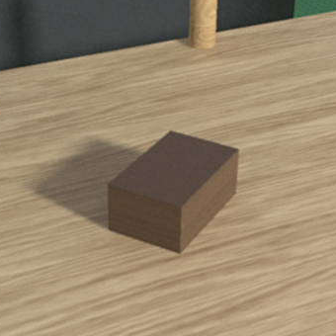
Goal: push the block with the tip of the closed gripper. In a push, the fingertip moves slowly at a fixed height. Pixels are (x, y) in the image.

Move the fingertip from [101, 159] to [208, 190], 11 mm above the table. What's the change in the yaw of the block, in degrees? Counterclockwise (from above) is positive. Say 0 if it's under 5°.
-45
